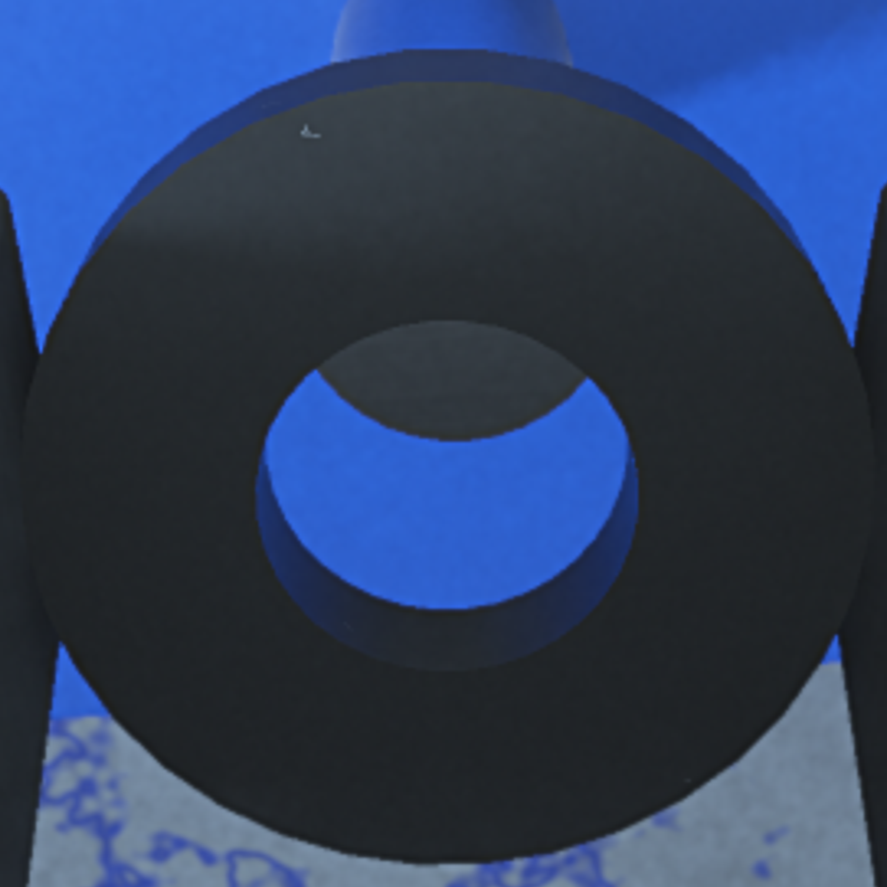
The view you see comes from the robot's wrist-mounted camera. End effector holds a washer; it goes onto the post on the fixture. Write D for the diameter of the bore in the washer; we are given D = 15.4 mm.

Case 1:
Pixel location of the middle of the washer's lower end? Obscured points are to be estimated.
[446, 446]
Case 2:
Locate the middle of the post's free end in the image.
[455, 289]
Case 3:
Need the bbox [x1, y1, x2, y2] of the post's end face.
[290, 127, 619, 441]
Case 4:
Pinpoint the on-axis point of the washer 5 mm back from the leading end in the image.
[447, 493]
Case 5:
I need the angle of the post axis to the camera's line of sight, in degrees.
18
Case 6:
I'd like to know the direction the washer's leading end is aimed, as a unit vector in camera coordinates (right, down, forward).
[0.00, -0.39, 0.92]
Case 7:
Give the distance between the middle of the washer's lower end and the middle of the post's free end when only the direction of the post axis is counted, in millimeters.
6.5
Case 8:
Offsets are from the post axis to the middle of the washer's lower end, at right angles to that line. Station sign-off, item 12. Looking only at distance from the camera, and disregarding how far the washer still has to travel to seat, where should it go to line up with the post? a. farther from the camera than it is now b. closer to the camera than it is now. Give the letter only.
b
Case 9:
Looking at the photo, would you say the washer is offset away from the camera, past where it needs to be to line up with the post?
Yes
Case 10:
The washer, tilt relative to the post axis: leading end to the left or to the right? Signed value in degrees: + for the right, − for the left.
0
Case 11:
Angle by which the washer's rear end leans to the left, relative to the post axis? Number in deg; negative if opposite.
0
